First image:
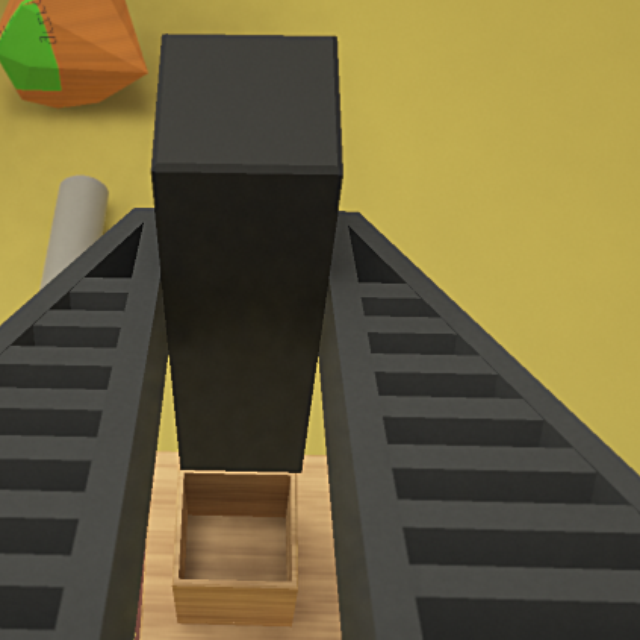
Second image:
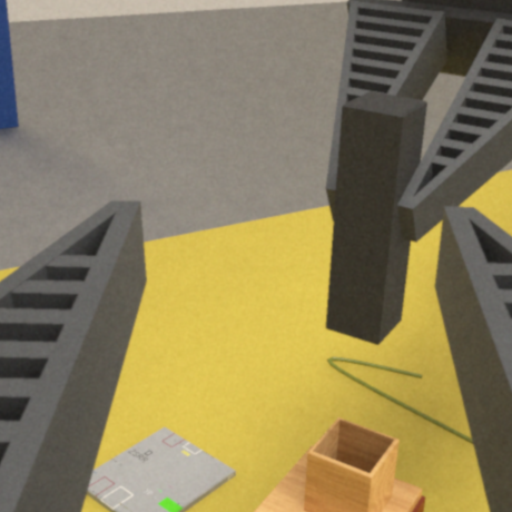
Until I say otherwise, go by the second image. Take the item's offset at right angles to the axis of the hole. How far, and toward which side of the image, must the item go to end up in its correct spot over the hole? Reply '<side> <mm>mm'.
right 0.7mm
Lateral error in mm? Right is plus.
-0.7 mm
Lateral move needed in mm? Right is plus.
0.7 mm
